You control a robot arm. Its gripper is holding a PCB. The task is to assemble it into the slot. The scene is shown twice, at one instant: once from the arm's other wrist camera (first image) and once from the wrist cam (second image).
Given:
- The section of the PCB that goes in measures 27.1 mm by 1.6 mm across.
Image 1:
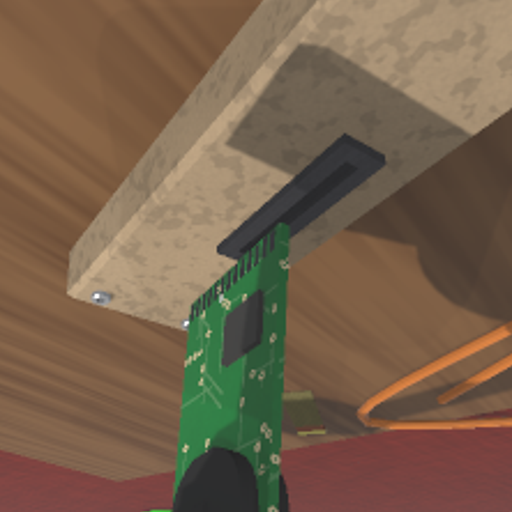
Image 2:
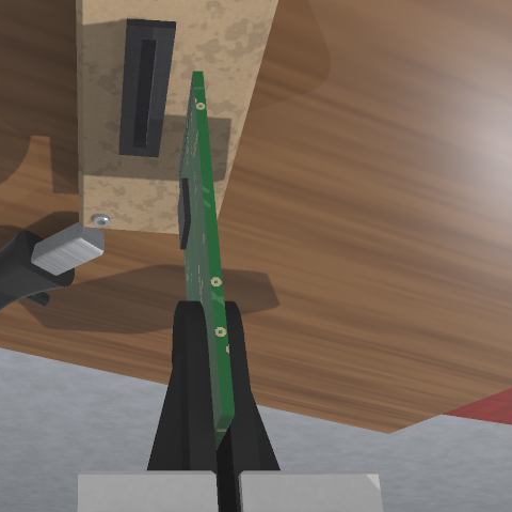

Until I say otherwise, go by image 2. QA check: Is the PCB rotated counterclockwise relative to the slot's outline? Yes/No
Yes
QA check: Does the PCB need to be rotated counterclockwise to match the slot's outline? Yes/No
No
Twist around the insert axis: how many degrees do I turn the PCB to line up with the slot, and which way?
2°, clockwise
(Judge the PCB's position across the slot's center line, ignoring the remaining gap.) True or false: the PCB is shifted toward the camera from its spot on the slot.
True
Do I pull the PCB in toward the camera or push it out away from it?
Push it out away from the camera, 4.5 mm.
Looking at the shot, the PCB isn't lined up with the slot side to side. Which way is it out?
Right
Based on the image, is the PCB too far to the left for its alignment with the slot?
No
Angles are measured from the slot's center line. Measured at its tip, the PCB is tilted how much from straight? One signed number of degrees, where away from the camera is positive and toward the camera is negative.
-2°
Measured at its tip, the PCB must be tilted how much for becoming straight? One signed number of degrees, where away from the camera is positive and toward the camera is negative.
+2°
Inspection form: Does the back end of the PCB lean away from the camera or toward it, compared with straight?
The back end leans 2° away from the camera.
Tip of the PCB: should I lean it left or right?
Right.
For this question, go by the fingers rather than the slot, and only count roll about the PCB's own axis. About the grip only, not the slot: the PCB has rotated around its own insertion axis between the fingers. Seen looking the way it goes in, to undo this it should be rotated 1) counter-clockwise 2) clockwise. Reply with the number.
2
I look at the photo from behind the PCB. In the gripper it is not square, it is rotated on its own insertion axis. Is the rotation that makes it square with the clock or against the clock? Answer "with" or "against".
with
